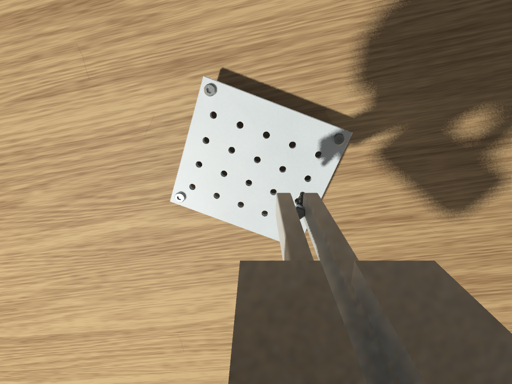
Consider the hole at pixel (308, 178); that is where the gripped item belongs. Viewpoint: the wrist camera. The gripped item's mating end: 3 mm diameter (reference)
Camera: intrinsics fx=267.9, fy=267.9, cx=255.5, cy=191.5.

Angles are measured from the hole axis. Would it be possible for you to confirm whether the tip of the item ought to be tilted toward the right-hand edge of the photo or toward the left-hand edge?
It ought to be tilted toward the left-hand edge.
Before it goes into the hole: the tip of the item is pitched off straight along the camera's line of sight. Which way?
Away from the lens
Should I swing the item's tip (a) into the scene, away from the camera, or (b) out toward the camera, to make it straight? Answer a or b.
b
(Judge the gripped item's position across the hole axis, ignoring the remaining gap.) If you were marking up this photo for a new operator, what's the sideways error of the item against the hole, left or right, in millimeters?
Left, 4.8 mm
